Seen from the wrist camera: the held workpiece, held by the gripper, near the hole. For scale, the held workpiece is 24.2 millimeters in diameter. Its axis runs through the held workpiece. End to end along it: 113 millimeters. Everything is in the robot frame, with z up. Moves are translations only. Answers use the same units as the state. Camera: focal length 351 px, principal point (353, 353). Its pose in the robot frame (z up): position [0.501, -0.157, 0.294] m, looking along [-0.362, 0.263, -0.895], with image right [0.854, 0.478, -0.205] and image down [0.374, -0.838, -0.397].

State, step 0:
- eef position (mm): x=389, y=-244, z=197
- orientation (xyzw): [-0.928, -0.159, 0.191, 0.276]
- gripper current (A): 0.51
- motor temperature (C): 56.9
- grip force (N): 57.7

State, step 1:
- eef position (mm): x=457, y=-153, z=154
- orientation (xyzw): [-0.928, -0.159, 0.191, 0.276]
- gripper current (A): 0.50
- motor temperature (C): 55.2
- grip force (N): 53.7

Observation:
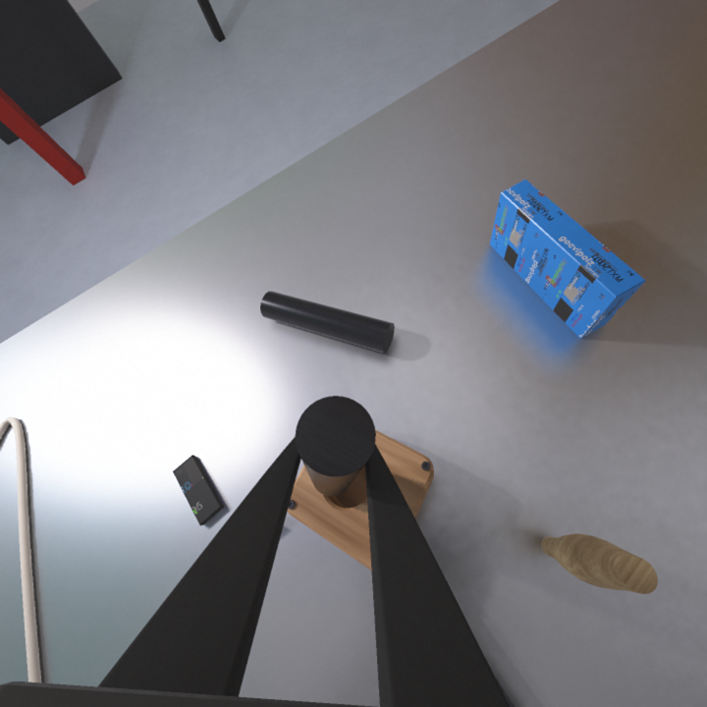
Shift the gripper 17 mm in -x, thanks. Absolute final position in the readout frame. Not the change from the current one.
x=440, y=-153, z=154
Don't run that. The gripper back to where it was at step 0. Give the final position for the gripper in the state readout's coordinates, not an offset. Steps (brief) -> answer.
Now at x=457, y=-153, z=154
Move by x=-68, y=-91, z=43
x: 457 - 68 = 389
y: -153 - 91 = -244
z: 154 + 43 = 197
=> x=389, y=-244, z=197
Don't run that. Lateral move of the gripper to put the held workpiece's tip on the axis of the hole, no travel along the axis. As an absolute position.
x=465, y=-152, z=154
